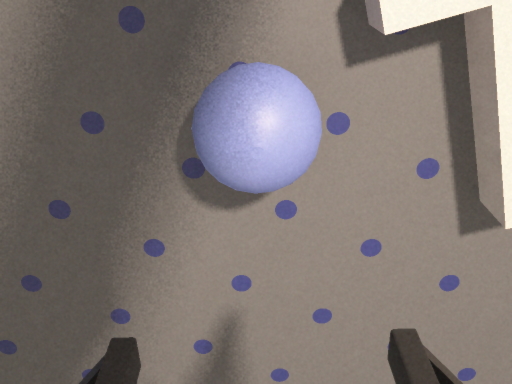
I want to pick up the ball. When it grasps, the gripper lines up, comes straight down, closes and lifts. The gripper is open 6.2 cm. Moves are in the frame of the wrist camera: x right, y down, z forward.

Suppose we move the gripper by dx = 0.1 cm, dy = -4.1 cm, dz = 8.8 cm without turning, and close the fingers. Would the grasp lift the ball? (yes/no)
no

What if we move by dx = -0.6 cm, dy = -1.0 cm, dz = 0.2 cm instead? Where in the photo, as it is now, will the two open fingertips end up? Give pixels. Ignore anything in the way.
(117, 309) and (363, 301)

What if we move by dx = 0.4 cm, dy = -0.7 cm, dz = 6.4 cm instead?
(188, 279) and (352, 274)
